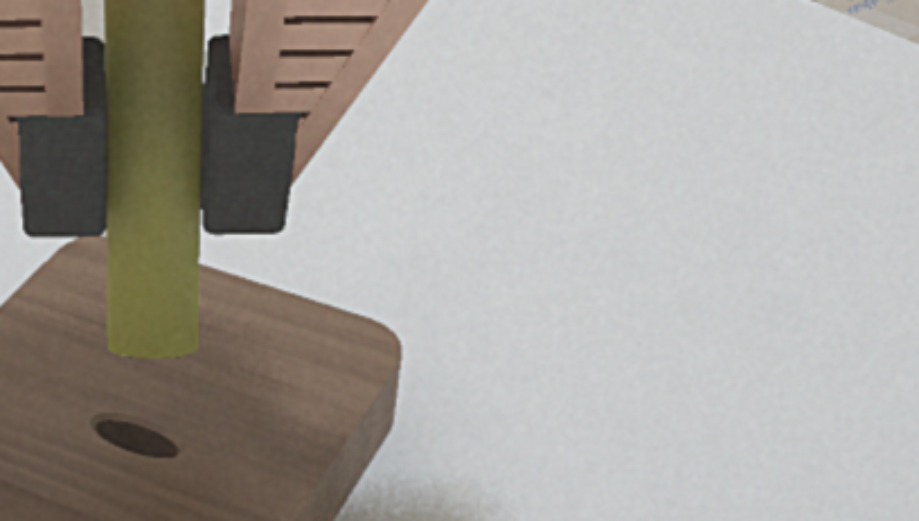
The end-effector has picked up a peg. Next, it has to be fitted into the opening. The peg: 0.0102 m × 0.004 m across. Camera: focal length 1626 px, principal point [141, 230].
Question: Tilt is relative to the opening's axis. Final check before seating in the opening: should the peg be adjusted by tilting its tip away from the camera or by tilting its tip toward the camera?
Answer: It should be adjusted by tilting its tip 4° away from the camera.
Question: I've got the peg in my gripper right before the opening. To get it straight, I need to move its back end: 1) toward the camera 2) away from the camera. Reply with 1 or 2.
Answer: 1
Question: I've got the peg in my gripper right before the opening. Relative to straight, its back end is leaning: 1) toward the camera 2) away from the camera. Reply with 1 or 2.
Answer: 2
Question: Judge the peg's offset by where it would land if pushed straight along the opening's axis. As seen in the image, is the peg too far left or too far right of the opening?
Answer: Too far right
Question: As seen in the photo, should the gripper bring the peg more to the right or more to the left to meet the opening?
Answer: It should bring it more to the left.
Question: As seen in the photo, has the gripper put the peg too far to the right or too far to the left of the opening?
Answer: It has put it too far to the right.
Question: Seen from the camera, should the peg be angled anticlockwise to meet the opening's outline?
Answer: No
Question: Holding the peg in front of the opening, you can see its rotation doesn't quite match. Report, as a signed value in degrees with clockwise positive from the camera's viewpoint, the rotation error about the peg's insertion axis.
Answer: -28 degrees
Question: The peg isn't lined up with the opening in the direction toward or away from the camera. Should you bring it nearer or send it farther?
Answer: Nearer
